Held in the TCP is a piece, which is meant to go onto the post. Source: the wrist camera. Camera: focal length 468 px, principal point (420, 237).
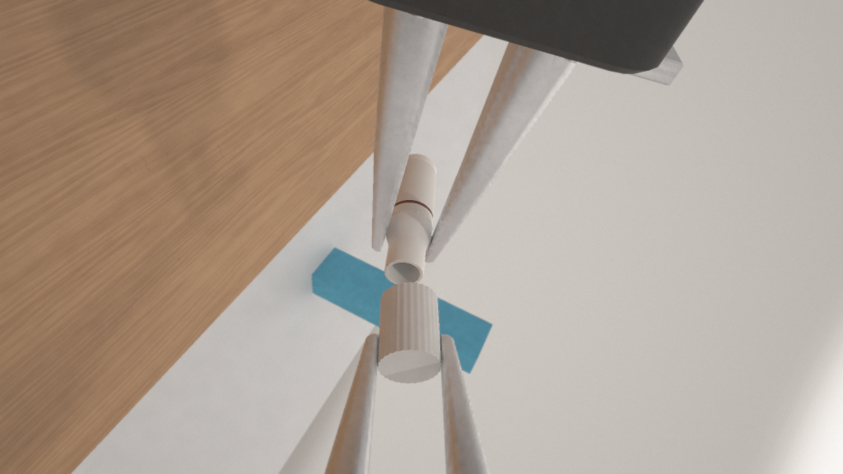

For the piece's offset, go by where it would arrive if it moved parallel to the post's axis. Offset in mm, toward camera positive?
0.9 mm
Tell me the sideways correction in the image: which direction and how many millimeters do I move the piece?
Left, 2.9 mm
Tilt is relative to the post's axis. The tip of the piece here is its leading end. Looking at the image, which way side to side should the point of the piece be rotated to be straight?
Right
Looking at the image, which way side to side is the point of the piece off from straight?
Left
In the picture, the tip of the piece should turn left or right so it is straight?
right
